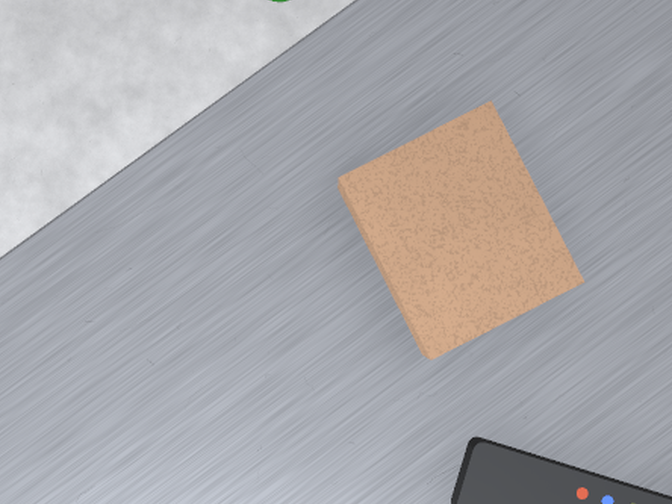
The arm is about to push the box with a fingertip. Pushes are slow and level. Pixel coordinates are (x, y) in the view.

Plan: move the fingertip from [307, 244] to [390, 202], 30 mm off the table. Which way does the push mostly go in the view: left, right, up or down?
right

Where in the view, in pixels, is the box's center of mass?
[455, 232]

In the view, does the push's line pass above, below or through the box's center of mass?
Above it

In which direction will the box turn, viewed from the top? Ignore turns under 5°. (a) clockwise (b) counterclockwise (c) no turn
a
